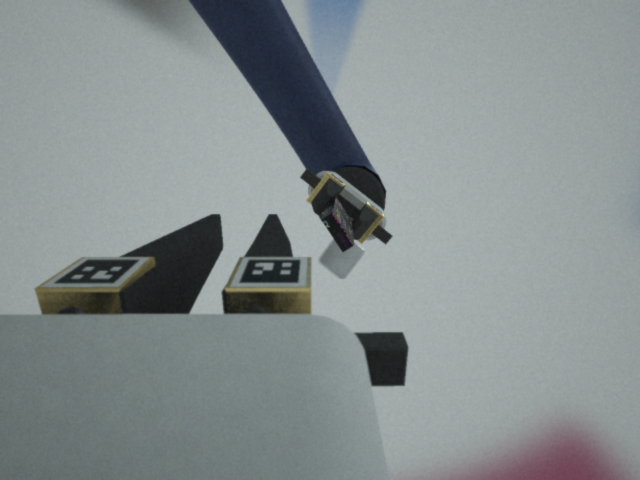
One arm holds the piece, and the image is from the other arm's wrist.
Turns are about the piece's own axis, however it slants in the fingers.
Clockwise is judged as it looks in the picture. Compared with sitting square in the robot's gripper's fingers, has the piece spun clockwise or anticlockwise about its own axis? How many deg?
clockwise, 19.5°
